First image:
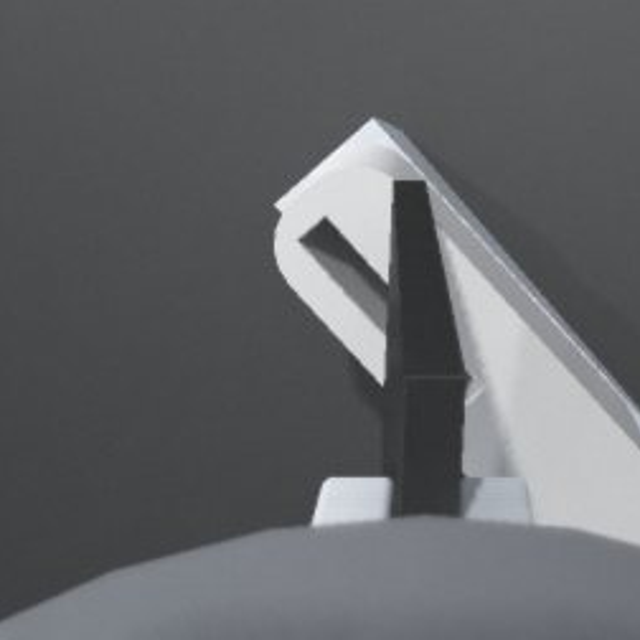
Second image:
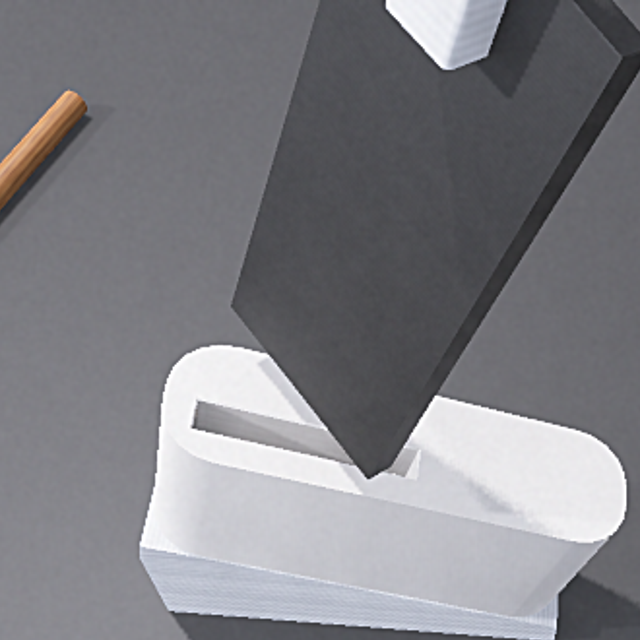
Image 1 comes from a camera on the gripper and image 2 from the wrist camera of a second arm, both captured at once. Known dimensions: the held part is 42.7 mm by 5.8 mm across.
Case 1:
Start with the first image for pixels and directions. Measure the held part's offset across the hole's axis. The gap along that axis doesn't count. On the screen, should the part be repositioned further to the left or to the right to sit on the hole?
It should be repositioned further to the left.
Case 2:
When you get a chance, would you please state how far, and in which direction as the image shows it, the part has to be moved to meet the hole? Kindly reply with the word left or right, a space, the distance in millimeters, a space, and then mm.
left 2.7 mm
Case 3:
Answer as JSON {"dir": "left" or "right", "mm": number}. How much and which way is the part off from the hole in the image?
{"dir": "right", "mm": 2.7}
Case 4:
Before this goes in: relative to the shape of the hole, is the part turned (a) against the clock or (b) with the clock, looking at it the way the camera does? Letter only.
b
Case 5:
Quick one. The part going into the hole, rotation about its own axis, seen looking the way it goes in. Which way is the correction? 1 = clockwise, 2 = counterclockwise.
2
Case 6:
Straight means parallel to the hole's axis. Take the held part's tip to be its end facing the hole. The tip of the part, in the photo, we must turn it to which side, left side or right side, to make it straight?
right
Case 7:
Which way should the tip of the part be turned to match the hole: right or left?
Right
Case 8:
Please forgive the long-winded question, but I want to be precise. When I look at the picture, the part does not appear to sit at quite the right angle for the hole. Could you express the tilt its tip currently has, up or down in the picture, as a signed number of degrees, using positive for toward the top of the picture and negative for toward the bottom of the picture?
+3.2°
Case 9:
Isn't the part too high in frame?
Yes
